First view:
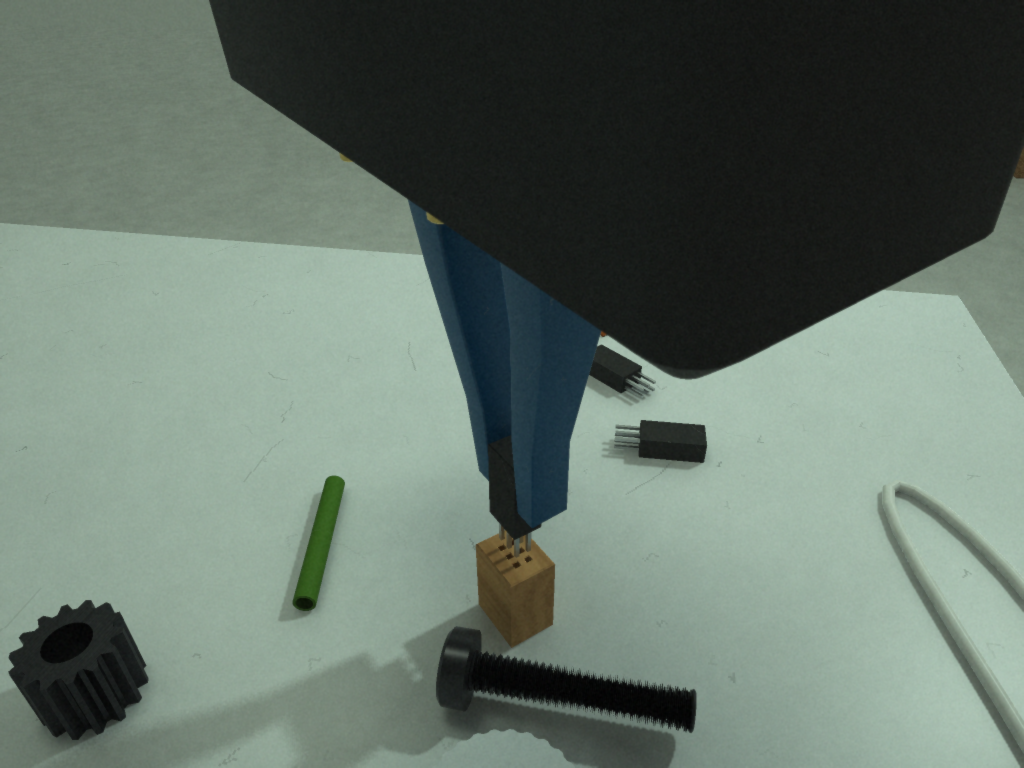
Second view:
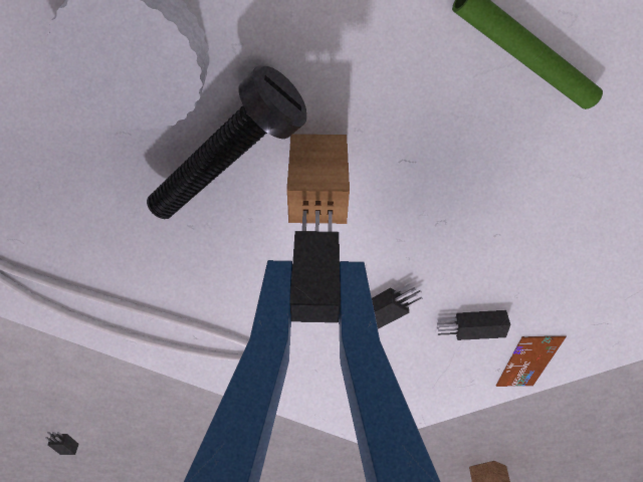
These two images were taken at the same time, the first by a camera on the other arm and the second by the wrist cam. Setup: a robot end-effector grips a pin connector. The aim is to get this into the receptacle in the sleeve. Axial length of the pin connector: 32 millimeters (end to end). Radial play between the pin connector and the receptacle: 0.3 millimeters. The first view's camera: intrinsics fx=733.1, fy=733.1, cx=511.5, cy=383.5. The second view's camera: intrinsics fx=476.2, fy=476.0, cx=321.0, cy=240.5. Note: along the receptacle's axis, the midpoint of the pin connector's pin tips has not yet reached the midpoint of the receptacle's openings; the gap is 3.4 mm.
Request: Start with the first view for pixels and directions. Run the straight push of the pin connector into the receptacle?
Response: Yes. It's lined up and straight, so guide it straight in.
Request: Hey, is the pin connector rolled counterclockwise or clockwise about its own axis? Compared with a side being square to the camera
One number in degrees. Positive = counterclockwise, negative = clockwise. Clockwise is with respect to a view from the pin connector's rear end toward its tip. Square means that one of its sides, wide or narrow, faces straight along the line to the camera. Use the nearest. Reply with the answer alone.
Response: +33
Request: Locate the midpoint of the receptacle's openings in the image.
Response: [514, 553]
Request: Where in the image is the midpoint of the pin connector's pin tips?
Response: [514, 544]
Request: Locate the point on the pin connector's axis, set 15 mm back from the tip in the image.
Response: [515, 502]
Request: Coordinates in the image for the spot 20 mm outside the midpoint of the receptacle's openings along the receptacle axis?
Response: [514, 497]
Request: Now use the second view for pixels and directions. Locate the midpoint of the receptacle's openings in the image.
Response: [317, 207]
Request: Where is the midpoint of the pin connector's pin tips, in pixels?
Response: [317, 216]
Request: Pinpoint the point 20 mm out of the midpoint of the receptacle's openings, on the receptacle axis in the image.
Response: [317, 263]
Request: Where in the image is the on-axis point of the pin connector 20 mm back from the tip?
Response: [315, 274]
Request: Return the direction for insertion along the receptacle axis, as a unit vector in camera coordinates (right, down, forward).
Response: [0.00, -0.76, 0.65]
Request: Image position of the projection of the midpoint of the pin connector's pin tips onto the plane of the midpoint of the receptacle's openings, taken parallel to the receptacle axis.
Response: [317, 207]
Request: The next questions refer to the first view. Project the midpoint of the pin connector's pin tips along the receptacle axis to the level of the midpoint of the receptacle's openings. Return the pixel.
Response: [515, 553]
